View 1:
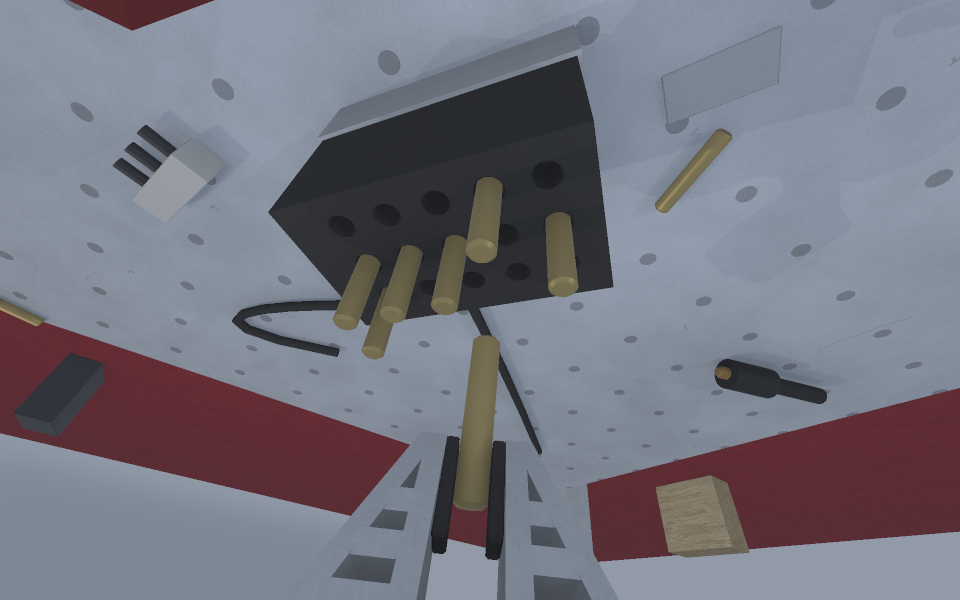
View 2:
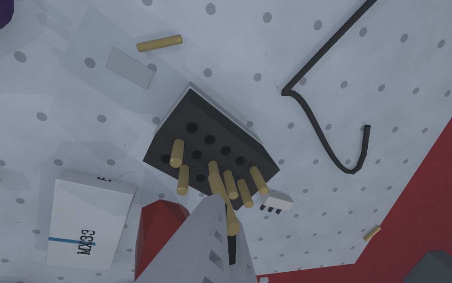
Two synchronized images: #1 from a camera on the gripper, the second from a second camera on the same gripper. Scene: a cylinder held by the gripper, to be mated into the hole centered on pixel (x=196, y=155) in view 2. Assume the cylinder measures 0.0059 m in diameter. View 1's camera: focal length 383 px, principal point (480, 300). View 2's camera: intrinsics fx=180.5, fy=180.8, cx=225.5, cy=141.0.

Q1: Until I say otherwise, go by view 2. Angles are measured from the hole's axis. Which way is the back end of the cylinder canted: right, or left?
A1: It's canted right.

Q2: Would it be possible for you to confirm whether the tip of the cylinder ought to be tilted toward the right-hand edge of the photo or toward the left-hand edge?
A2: It ought to be tilted toward the right-hand edge.

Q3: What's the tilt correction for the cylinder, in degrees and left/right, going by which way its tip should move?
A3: 6° right

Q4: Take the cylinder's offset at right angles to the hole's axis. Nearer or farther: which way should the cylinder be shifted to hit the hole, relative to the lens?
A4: Farther

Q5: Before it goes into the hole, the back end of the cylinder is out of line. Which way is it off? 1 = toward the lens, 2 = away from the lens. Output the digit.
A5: 1

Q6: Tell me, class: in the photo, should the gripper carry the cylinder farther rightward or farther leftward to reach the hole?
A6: It should carry it farther leftward.
